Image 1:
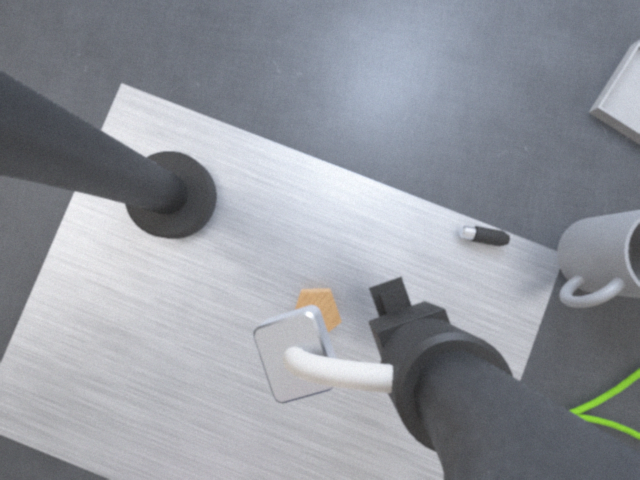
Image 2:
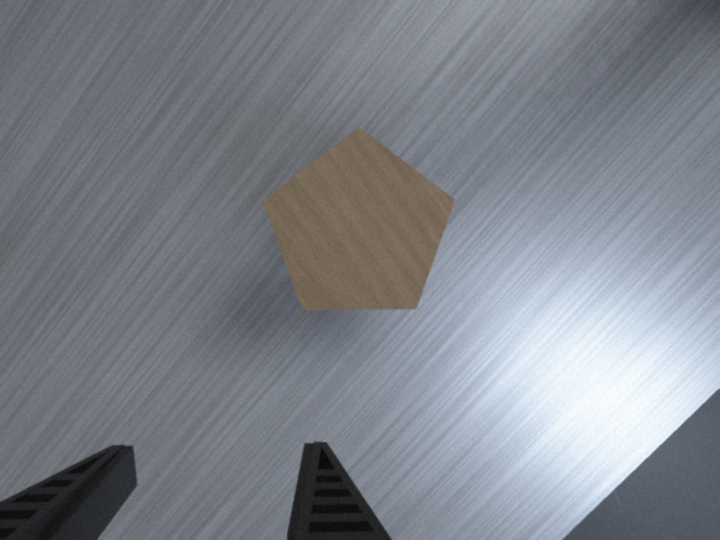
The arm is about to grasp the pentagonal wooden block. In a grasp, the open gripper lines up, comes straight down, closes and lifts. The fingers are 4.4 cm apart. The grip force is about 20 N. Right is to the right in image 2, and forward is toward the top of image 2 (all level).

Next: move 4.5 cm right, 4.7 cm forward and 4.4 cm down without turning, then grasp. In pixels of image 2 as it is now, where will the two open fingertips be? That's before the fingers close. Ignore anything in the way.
(317, 261) and (443, 260)

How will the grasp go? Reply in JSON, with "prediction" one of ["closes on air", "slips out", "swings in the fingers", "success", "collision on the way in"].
{"prediction": "collision on the way in"}
